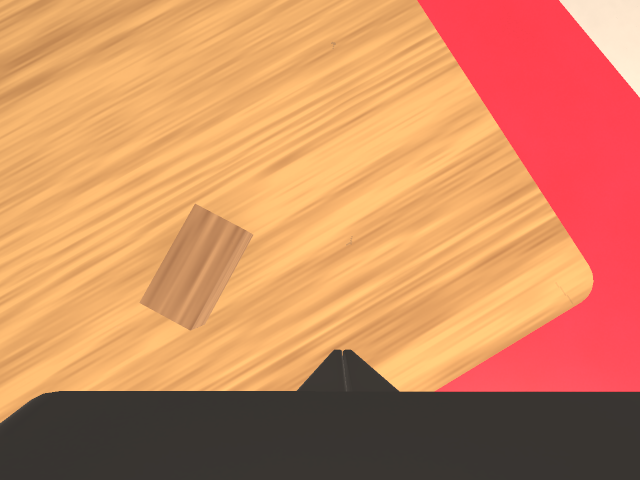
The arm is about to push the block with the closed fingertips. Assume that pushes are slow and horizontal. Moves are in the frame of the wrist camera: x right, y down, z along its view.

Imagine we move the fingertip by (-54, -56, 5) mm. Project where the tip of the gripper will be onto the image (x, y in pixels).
(204, 211)

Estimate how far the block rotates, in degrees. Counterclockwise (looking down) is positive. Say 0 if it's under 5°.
46

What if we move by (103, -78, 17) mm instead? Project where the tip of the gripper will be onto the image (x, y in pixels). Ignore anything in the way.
(583, 161)

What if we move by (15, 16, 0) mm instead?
(381, 400)

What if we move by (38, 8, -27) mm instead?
(472, 411)
